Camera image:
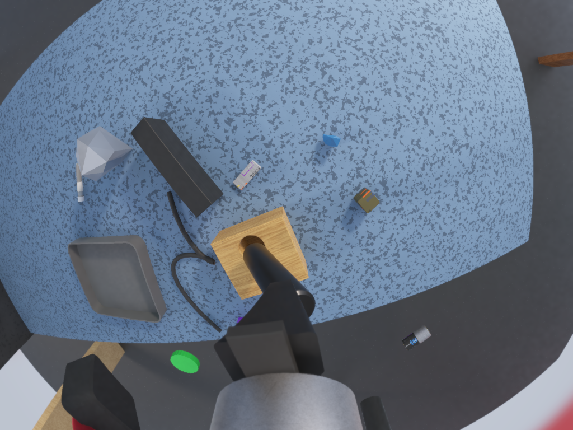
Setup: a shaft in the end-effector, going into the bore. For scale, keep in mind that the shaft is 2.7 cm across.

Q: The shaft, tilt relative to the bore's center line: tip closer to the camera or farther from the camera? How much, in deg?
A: farther, 12 degrees
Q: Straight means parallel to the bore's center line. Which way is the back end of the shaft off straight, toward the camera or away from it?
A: Toward the camera, by 12°.
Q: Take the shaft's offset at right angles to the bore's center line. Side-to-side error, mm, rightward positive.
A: 5.4 mm
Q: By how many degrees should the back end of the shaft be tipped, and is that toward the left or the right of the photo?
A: 18°, toward the left.
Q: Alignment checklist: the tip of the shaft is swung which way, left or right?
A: left
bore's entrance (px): (251, 247)
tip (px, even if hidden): (255, 254)
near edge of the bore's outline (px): (255, 236)
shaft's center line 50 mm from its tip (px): (269, 273)
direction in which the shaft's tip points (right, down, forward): [-0.36, -0.17, 0.92]
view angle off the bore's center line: 26 degrees
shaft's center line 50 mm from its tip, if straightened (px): (248, 280)
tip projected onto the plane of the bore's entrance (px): (256, 248)
